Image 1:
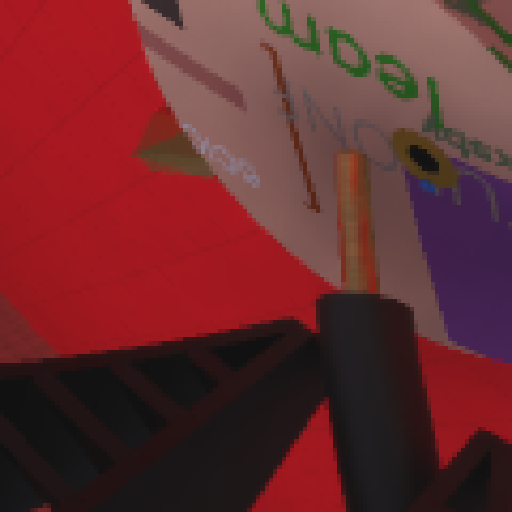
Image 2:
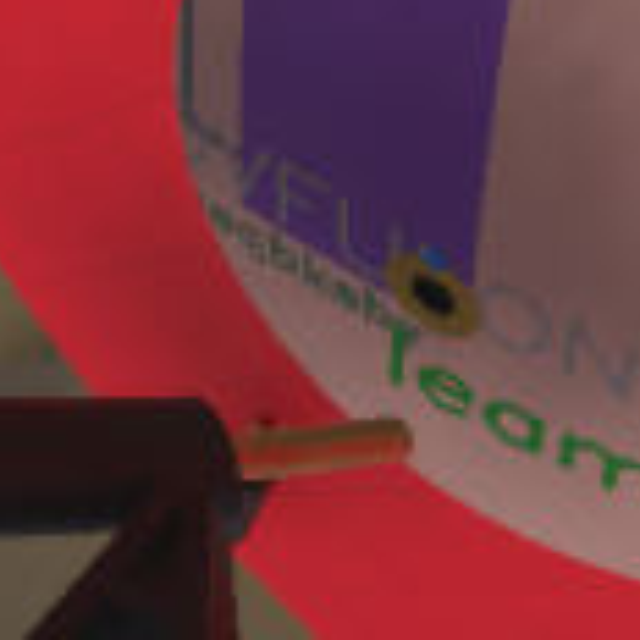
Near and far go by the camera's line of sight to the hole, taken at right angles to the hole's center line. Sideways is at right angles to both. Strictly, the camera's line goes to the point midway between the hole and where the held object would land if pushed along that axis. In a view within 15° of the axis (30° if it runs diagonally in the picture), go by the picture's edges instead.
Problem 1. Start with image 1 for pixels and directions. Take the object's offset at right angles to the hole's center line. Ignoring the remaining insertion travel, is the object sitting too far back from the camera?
No.
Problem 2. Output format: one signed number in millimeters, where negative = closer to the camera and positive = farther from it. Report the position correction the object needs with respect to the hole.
6
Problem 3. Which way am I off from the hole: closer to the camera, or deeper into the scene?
Closer to the camera.
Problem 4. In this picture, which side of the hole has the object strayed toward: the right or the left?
It has strayed toward the left.
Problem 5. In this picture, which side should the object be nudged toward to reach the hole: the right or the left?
It should be nudged toward the right.
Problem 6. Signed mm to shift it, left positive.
-7 mm
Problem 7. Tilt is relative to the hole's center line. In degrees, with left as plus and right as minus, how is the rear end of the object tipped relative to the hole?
-33°
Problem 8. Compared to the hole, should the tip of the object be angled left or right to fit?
Right.
